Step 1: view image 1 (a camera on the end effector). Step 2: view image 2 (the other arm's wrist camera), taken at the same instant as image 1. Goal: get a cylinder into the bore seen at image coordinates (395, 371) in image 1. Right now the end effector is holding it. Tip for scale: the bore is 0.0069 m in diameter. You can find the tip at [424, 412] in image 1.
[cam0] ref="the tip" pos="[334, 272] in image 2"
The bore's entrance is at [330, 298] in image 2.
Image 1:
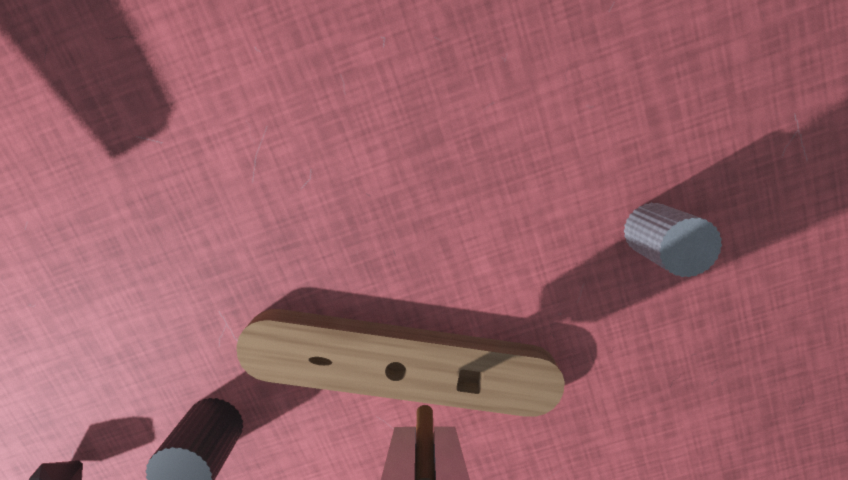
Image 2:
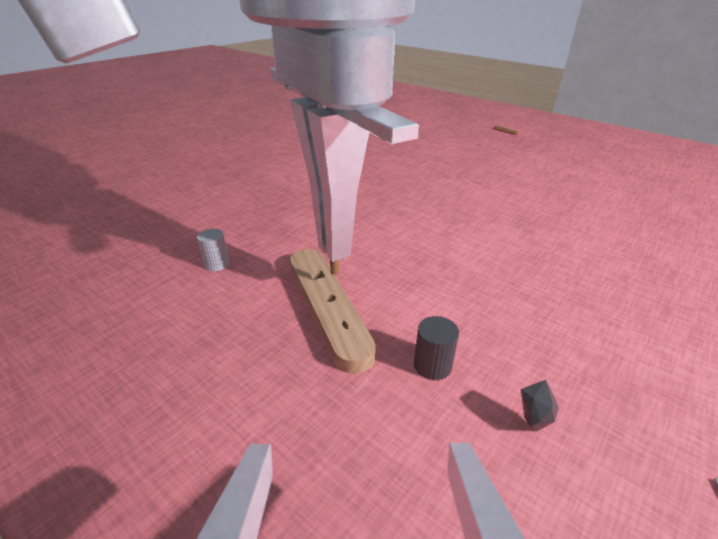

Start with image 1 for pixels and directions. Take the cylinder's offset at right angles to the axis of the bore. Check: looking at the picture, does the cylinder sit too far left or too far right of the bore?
Too far right
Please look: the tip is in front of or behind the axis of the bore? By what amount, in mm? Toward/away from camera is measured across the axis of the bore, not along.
behind, 8 mm
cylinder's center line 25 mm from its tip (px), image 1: [425, 471]
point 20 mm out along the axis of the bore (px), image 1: [391, 409]
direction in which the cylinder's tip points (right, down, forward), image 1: [0.00, -0.25, 0.97]
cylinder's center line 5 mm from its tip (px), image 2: [334, 265]
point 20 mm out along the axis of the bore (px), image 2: [329, 270]
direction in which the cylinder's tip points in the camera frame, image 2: [-0.01, 0.81, 0.59]
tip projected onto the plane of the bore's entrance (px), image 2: [334, 285]
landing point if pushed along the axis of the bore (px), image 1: [424, 393]
